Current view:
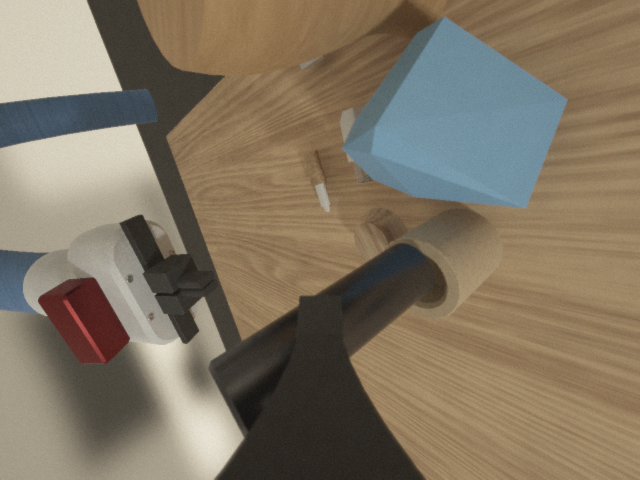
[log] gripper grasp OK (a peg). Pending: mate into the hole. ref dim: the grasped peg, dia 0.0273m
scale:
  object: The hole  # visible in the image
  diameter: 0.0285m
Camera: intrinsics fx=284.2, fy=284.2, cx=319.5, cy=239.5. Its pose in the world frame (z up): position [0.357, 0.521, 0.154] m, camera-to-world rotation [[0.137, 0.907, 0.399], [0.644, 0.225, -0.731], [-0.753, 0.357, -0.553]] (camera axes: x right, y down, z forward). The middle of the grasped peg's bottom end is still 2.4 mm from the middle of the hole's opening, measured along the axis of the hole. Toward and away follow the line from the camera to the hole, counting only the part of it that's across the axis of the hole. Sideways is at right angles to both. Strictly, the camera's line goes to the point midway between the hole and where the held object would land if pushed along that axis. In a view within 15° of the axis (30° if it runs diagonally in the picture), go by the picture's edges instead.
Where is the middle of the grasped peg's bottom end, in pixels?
[411, 267]
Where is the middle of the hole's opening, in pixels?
[415, 279]
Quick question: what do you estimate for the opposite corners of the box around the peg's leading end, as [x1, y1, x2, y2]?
[391, 244, 433, 289]
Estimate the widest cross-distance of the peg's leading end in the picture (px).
52
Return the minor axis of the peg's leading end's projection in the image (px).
33
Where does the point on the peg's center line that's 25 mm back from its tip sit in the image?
[376, 292]
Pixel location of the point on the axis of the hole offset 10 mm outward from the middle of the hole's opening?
[404, 288]
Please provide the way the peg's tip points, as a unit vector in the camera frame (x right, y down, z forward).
[0.78, -0.40, 0.49]
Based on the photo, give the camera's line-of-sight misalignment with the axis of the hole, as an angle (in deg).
45
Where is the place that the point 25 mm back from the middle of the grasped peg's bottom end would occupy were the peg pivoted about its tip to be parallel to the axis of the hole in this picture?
[378, 290]
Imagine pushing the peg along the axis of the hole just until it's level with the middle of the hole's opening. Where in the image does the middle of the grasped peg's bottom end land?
[414, 265]
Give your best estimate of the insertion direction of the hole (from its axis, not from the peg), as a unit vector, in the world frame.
[0.00, 0.00, -1.00]
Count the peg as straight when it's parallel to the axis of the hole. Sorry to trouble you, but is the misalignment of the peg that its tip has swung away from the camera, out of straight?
No
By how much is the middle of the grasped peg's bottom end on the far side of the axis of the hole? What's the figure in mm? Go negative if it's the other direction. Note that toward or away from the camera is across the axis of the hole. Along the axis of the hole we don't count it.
-5
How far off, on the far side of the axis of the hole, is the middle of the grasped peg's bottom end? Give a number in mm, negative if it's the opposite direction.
-5
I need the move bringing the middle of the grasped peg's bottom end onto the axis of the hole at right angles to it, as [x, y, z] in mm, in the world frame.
[7.6, 1.0, 0.0]
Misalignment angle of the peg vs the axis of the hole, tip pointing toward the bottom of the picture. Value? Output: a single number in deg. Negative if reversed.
0
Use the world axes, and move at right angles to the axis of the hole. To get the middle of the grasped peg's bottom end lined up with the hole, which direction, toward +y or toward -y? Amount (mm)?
1 mm +y
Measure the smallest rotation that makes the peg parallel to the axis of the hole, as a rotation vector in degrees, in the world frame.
[-3, -4, 0]
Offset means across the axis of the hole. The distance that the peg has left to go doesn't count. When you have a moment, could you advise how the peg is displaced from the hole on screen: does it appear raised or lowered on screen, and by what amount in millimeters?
Raised, 6 mm
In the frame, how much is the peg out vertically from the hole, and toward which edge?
6 mm, toward the top edge
